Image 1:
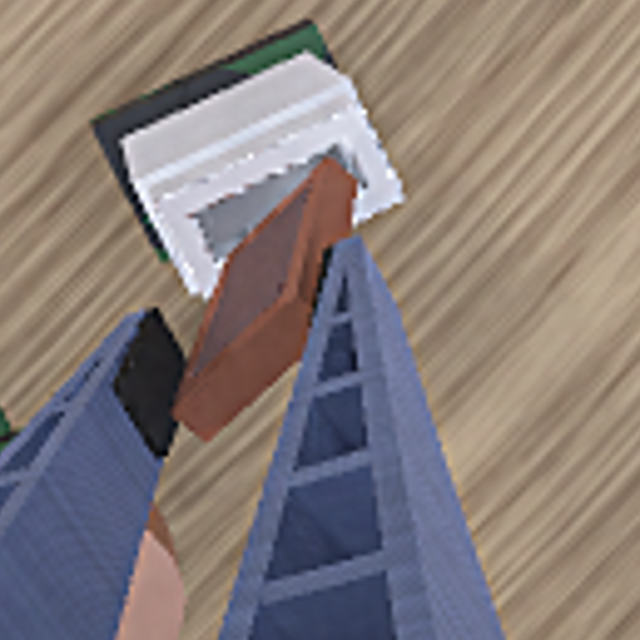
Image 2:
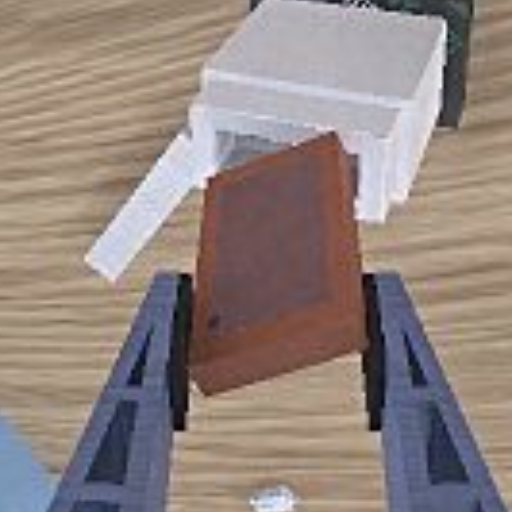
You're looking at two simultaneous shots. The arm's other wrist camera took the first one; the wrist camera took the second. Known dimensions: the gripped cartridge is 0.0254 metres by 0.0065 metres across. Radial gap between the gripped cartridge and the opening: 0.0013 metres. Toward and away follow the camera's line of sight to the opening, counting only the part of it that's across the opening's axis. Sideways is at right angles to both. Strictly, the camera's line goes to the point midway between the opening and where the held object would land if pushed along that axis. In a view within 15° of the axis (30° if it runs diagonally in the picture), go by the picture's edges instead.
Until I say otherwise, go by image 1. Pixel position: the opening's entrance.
(281, 203)
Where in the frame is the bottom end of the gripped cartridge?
(291, 219)
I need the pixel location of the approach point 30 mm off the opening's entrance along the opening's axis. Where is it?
(318, 252)
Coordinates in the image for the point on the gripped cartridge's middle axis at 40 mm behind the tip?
(259, 336)
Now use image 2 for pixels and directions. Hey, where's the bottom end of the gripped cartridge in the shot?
(277, 168)
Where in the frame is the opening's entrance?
(285, 164)
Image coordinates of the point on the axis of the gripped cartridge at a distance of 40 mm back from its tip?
(277, 313)
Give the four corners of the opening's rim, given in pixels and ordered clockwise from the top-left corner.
(214, 131), (359, 157), (357, 198), (216, 171)
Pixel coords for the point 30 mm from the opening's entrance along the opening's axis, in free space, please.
(225, 260)
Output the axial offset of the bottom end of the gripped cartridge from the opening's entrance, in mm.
4 mm
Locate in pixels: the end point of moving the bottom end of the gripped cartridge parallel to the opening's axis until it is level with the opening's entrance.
(285, 155)
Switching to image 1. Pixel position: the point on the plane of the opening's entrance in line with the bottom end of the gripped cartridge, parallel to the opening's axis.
(286, 213)
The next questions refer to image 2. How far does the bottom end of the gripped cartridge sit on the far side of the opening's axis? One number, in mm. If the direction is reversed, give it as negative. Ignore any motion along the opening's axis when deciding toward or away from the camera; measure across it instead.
-2
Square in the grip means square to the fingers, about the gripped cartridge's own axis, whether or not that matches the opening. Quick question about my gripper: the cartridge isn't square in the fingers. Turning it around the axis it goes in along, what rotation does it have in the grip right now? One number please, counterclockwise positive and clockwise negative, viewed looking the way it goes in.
23.8°
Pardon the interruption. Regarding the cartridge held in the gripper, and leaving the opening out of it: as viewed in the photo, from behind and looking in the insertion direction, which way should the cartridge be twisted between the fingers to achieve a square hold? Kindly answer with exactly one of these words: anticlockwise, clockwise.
clockwise
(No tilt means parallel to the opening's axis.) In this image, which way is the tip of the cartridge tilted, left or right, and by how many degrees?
Left, 16.7 degrees
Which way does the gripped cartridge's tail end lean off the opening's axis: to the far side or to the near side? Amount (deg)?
Near side, 9.3 deg
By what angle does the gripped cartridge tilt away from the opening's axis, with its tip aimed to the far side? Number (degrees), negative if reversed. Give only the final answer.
+9.3
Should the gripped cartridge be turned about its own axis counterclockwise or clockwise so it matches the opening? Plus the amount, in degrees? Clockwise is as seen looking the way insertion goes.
Clockwise, 23.8 deg
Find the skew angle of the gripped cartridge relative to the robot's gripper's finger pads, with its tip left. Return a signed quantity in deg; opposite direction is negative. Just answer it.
0.0
